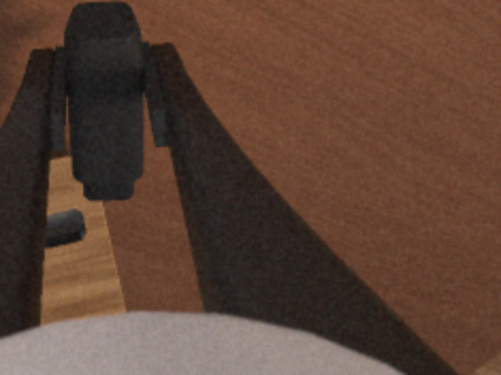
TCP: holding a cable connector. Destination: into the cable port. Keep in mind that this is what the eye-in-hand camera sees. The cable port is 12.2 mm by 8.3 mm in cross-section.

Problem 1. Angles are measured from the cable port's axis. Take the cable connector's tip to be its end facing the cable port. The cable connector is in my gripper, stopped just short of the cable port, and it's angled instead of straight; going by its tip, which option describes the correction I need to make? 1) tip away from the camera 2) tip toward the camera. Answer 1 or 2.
1
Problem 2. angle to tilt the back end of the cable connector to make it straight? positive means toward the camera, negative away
+4°
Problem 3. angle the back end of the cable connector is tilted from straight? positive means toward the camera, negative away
-4°
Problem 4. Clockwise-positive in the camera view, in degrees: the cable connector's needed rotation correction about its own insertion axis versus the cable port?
-9°
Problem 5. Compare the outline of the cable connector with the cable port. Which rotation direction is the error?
Clockwise
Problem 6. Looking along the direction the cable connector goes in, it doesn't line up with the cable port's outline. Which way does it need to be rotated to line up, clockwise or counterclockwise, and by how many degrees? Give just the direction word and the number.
counterclockwise 9
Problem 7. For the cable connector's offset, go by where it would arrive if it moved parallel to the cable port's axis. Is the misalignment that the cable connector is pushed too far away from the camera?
No
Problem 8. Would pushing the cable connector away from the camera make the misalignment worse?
No
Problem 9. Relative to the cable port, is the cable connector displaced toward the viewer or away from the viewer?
Toward the viewer
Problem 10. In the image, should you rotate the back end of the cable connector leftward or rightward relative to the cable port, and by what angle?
Leftward, 2°
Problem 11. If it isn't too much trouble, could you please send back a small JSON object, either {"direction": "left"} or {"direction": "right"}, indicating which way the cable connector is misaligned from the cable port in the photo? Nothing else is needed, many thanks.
{"direction": "right"}
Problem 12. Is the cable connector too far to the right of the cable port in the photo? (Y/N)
Y
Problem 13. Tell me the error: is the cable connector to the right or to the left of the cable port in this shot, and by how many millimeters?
To the right, 12.5 millimeters
